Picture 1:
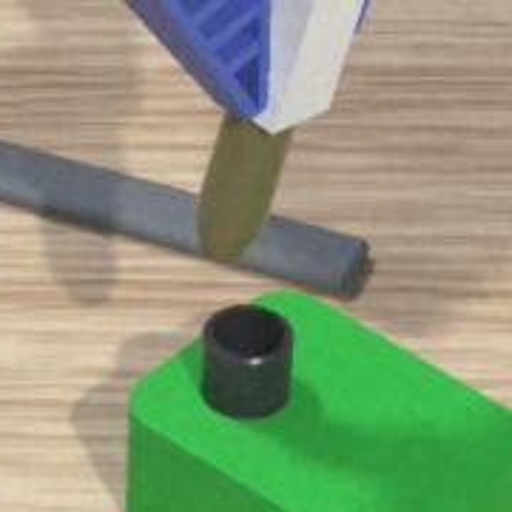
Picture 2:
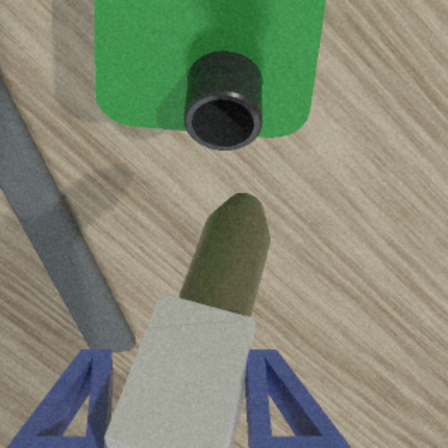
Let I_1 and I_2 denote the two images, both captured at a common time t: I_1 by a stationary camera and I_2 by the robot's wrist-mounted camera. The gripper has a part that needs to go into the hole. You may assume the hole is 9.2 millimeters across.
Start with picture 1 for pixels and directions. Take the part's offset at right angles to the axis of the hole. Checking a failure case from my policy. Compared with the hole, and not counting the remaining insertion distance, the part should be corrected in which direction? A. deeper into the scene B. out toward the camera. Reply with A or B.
A
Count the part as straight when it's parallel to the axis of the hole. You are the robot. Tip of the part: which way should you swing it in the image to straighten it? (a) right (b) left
a
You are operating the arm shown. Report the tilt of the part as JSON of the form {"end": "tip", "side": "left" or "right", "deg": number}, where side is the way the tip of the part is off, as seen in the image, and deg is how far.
{"end": "tip", "side": "left", "deg": 12.4}
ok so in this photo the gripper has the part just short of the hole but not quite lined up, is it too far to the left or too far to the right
too far to the left
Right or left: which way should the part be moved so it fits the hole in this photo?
right
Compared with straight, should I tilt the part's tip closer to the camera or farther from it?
Farther from the camera.
